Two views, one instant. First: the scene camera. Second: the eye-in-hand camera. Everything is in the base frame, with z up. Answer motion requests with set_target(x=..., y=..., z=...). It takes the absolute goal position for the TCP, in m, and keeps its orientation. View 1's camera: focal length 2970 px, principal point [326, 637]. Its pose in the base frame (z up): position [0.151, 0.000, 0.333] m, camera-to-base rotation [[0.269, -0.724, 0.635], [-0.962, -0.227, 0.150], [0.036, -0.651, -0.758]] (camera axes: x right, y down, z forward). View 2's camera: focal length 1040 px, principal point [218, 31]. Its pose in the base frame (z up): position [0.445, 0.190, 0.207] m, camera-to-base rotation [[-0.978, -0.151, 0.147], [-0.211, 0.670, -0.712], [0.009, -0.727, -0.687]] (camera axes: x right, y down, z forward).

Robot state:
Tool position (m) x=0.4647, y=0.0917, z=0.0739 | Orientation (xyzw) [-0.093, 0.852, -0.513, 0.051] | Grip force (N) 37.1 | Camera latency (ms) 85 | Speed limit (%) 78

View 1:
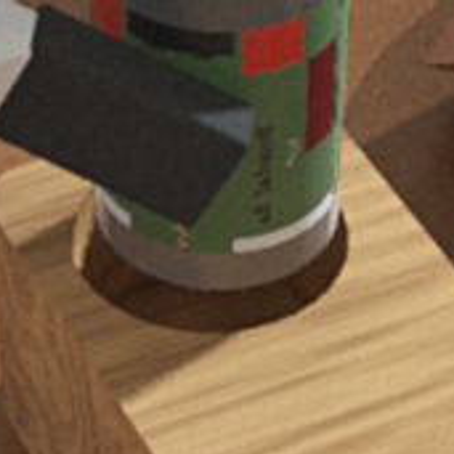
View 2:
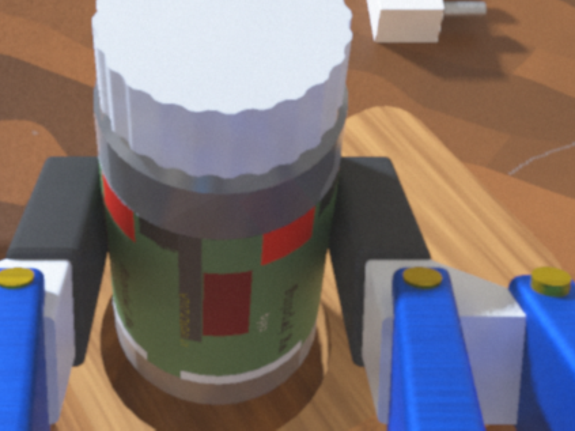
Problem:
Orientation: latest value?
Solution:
[-0.093, 0.852, -0.513, 0.051]
